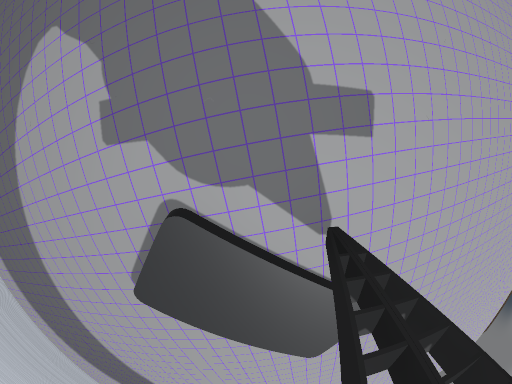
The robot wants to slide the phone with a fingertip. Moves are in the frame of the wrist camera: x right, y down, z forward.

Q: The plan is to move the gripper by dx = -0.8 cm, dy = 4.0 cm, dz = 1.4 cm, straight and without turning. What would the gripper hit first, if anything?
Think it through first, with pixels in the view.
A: Path of the gripper's tip: [331, 235] to [307, 292]
Height above the table: 0.5 cm to 0.5 cm
After 2.5 cm, a finger hits the phone at [312, 282].
Answer: The phone

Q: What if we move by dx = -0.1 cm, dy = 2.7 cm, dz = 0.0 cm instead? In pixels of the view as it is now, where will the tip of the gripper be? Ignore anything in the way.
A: [326, 281]
